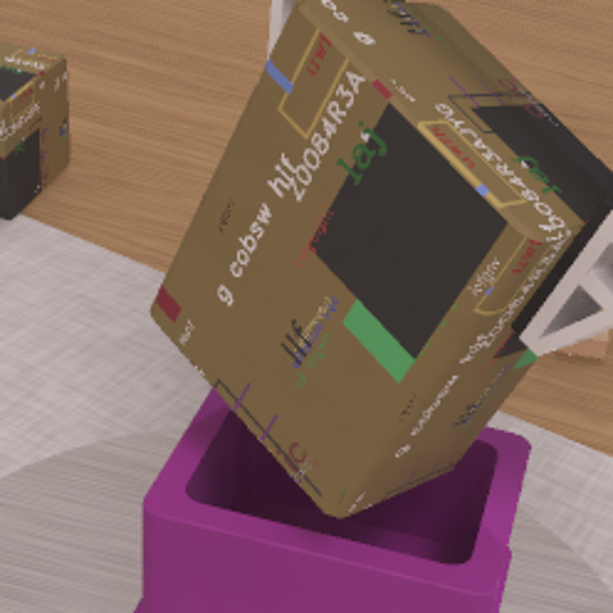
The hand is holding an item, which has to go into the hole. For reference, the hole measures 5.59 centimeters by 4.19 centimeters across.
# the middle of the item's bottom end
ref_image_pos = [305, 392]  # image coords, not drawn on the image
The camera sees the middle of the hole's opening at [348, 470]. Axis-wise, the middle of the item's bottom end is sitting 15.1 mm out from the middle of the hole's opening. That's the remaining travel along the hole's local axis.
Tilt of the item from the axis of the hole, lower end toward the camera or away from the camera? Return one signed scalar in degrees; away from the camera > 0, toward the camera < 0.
3
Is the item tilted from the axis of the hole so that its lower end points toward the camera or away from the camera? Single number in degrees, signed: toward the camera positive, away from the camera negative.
-3
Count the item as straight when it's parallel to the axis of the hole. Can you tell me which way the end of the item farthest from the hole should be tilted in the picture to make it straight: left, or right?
Left
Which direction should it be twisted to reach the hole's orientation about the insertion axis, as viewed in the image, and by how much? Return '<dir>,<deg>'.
counterclockwise,28
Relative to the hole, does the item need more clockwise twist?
No.
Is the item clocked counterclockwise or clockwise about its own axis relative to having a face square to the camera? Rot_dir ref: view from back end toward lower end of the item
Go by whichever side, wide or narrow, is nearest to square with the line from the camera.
clockwise
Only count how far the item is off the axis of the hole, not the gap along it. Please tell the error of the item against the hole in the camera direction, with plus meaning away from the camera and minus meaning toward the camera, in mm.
+2.3 mm
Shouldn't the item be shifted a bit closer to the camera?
Yes
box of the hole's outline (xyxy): [178, 384, 501, 569]
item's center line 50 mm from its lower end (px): [438, 177]
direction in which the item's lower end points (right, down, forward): [-0.48, 0.59, 0.65]
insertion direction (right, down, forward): [-0.13, 0.72, 0.68]
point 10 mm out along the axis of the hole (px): [354, 428]
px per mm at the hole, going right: 5.0
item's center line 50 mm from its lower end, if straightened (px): [333, 133]
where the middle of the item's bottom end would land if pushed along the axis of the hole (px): [298, 456]
